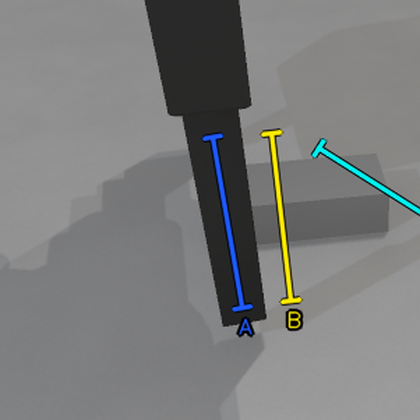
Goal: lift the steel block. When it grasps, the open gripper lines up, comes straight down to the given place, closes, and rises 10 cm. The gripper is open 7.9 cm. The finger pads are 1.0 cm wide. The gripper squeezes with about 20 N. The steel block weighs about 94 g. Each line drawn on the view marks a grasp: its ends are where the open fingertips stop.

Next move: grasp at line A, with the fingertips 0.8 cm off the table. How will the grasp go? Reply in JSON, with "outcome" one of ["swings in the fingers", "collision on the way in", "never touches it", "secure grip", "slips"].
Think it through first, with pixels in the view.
Open fingertips: [212, 137] and [242, 307]
Way in: clear.
The fingers overlap it by 0.6 cm from their tips.
Width at the pads: 1.9 cm
Once gripped, the pads press on it head-on.
Weight: about 94 g
Center of mass: [304, 199], 2.1 cm horizontally from the middle of where it's gripped
The pads can hold that.
Answer: {"outcome": "secure grip"}
